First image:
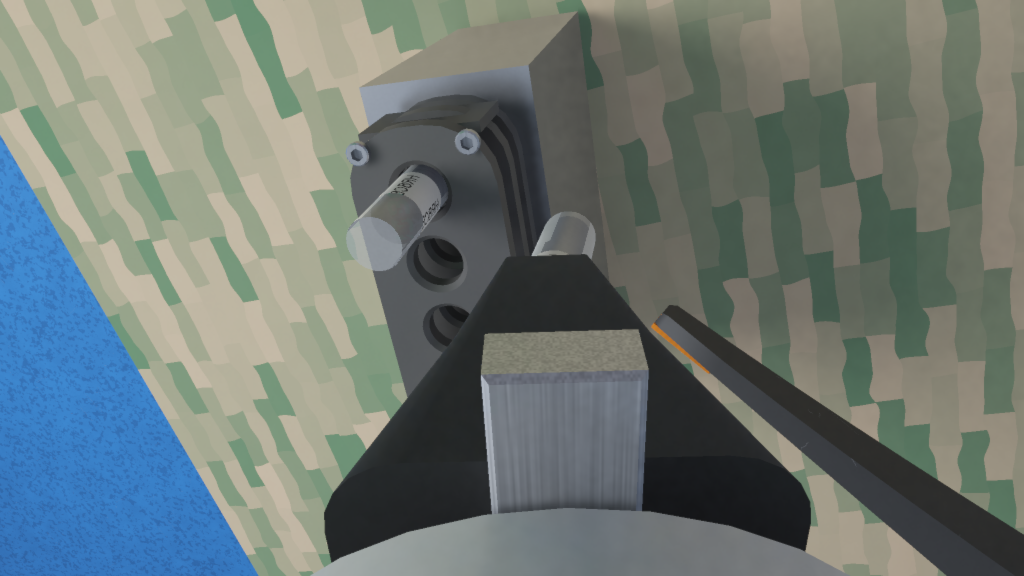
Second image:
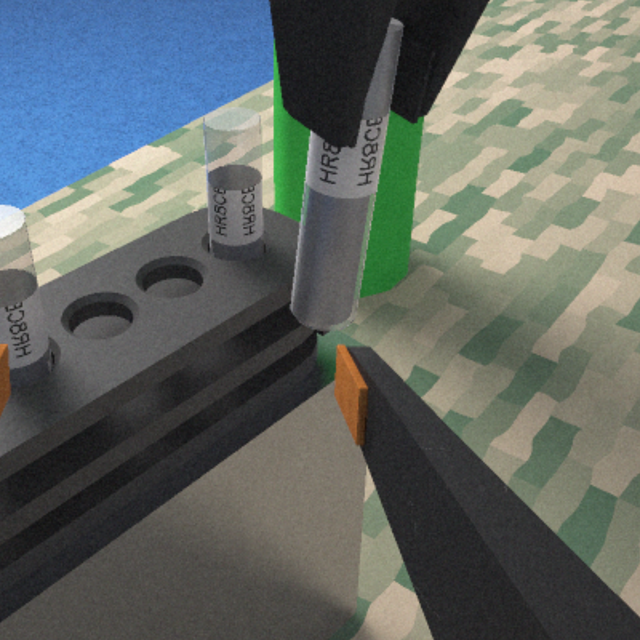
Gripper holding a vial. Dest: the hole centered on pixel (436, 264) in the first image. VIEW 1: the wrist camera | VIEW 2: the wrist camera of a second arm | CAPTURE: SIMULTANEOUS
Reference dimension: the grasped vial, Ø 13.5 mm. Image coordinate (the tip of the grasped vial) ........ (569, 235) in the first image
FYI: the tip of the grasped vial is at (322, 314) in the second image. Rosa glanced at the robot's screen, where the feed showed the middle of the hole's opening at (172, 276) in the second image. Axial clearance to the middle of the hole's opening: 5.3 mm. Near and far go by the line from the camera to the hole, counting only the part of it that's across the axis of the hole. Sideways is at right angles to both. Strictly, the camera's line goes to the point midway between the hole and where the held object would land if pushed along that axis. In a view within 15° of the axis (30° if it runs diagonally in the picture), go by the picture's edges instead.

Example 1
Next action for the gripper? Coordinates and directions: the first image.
Swing the vial's rear end 5.6° away from the camera, pivoting on its tip. Shift the vial 28 mm left and 29 mm away from the camera. Then slide it straight in.
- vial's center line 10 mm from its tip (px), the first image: (565, 248)
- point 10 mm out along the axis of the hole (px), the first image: (425, 280)
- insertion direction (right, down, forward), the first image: [0.20, -0.46, 0.86]
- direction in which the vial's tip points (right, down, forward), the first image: [0.18, -0.38, 0.91]
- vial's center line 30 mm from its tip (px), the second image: (340, 185)
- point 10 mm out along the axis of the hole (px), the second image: (169, 241)
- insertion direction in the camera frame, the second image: [0.07, 0.86, 0.51]
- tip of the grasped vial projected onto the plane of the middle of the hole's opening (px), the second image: (321, 334)
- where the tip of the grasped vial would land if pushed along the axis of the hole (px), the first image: (572, 227)
